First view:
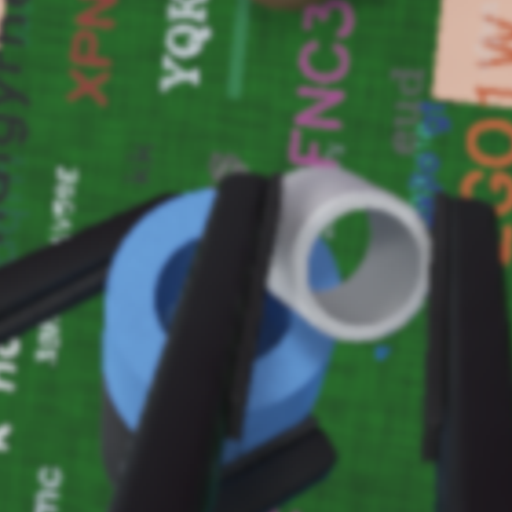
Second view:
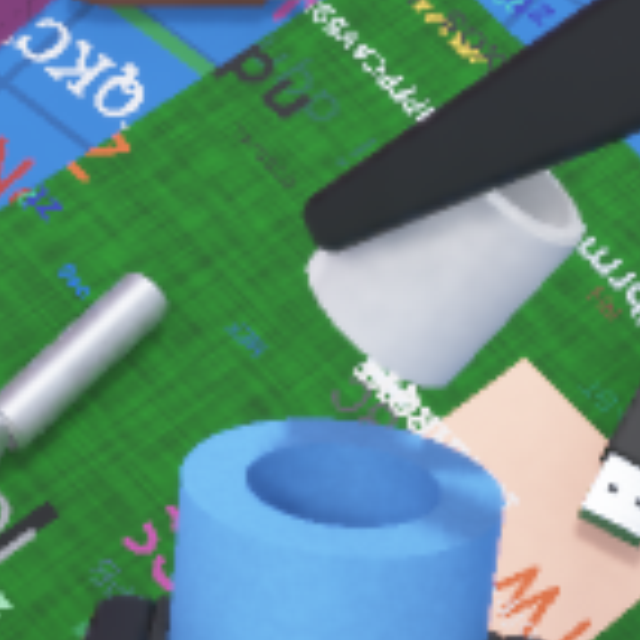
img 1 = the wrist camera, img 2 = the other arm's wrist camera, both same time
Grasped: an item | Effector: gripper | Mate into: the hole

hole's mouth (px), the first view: (225, 298)
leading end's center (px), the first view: (317, 236)
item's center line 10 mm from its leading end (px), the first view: (346, 255)
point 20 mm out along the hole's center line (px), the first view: (238, 227)
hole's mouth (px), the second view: (343, 484)
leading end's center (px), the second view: (381, 319)
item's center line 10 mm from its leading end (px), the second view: (463, 228)
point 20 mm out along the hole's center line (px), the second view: (370, 234)
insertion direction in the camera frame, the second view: [-0.10, 0.91, 0.40]
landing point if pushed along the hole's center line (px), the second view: (367, 438)
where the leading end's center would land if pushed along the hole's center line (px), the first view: (307, 271)
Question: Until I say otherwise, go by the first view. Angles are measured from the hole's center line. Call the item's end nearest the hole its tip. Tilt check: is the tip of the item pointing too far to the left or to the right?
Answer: left
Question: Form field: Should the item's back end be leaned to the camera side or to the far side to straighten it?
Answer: The back end should be leaned 29.1° to the far side.
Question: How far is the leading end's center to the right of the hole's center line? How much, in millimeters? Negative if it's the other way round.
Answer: 7.7
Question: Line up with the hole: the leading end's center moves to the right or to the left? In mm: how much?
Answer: 7.7 mm left
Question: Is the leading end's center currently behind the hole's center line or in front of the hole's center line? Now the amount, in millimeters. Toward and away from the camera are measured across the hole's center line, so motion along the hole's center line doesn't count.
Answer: 5.0 mm behind
